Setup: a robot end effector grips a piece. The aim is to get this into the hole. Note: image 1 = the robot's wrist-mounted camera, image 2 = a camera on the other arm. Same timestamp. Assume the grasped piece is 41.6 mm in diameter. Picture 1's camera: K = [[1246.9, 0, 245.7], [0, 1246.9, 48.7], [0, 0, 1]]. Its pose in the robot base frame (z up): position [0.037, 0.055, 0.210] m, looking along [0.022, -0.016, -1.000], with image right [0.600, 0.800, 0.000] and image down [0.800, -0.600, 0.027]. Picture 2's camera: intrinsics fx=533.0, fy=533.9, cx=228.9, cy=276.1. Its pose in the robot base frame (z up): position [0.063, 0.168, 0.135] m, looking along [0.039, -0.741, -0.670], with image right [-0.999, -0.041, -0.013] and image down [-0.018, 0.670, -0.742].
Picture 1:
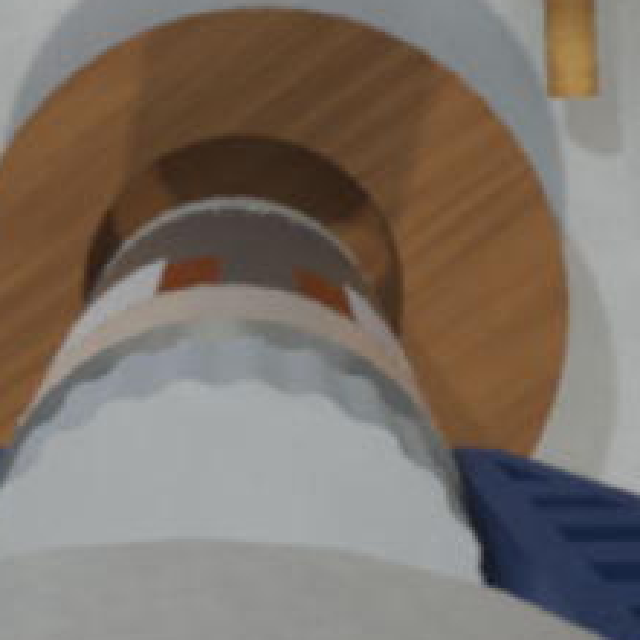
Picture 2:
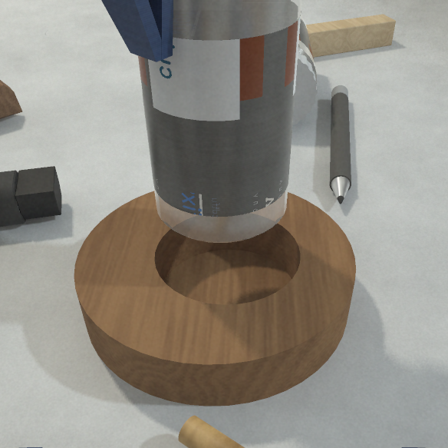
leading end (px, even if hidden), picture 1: (233, 343)
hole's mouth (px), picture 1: (243, 294)
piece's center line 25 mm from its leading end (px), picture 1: (232, 397)
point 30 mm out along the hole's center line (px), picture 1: (242, 346)
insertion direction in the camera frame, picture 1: [0.00, -0.03, 1.00]
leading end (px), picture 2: (221, 206)
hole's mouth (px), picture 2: (227, 253)
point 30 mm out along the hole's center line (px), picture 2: (225, 176)
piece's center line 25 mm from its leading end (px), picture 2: (219, 135)
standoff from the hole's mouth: 17 mm
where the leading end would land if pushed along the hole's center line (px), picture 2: (222, 247)
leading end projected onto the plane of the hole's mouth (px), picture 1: (234, 314)
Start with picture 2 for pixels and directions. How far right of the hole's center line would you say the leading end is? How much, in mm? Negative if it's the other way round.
-1
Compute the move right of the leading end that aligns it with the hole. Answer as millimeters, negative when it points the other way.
1
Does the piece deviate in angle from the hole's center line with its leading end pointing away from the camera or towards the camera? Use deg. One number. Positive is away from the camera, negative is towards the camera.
0
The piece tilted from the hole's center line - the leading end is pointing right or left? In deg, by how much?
0 degrees
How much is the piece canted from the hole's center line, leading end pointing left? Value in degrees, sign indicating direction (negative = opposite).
0
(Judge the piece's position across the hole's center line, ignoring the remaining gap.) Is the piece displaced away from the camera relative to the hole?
Yes
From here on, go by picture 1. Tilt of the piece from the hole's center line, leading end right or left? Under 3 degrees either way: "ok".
ok
